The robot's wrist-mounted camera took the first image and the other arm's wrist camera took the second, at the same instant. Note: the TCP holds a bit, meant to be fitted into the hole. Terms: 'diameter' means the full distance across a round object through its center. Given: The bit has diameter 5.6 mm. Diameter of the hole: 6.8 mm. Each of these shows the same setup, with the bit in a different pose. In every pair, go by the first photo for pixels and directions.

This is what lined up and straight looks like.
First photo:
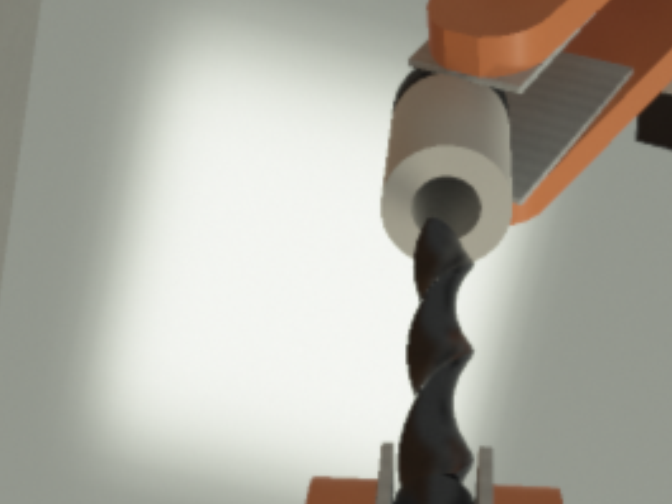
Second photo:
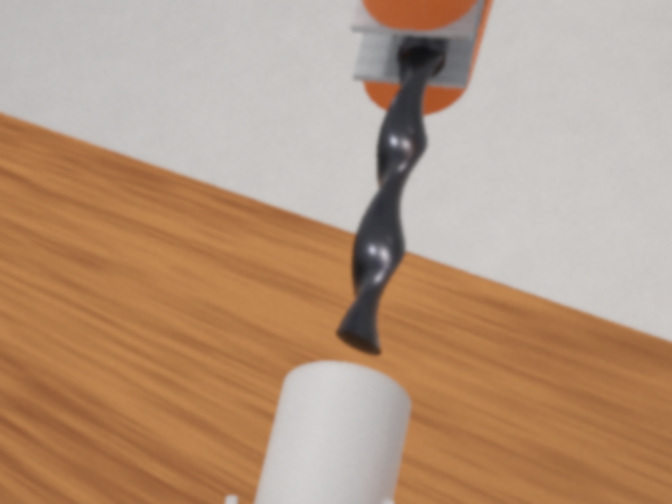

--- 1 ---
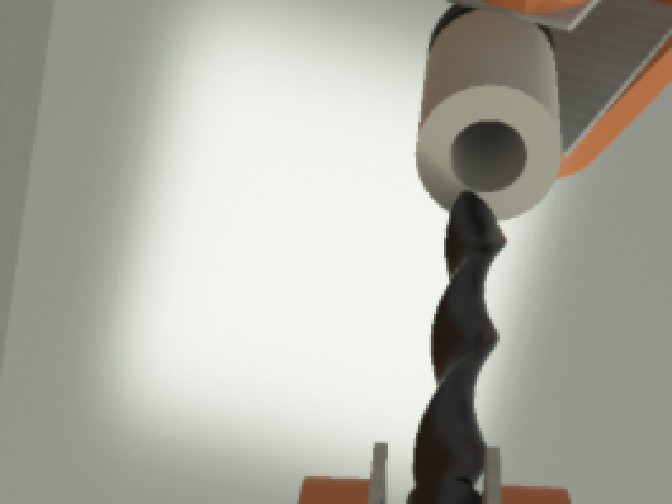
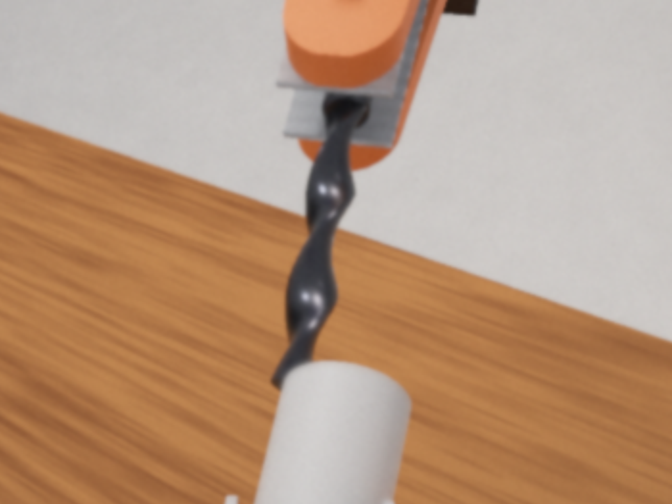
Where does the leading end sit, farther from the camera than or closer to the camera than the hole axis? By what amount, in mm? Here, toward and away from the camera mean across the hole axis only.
farther, 5.4 mm
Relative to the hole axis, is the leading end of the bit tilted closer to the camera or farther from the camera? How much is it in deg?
closer, 3.2°
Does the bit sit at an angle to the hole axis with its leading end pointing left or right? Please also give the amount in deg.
right, 2.5°
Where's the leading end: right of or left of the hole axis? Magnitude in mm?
left, 0.7 mm
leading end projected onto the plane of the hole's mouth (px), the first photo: (478, 213)
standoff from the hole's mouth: 0.3 mm
